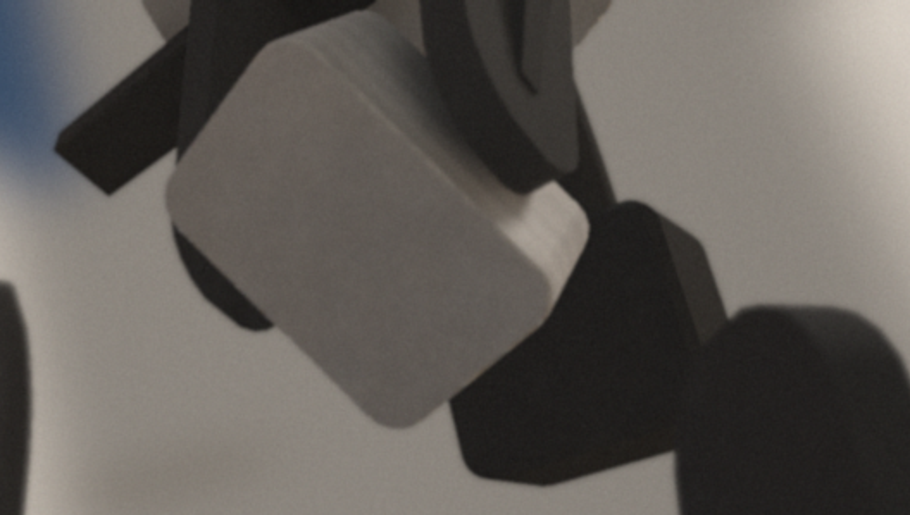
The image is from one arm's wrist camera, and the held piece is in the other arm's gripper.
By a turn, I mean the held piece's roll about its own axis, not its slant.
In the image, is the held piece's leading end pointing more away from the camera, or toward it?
toward

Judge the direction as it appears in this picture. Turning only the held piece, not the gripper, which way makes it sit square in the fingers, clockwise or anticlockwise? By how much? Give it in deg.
16° clockwise
